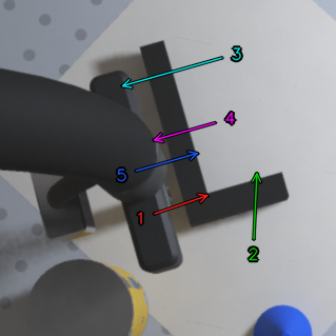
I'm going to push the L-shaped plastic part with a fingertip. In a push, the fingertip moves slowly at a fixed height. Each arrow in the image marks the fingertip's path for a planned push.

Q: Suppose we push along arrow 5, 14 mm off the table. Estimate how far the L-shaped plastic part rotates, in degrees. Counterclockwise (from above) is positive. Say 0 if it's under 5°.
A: 0
